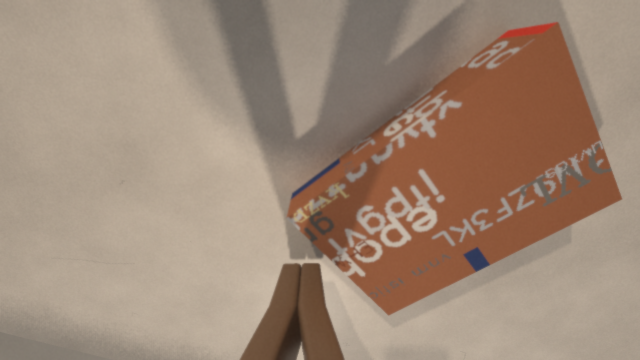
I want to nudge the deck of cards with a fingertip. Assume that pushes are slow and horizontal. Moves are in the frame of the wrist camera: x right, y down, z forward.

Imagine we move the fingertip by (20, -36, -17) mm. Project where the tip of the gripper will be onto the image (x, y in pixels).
(357, 200)

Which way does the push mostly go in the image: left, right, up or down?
up

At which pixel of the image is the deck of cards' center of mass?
(438, 195)

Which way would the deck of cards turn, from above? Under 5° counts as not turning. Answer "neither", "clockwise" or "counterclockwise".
clockwise

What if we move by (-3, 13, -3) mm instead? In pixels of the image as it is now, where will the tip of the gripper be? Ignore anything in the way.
(295, 319)

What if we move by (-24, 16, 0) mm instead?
(244, 323)
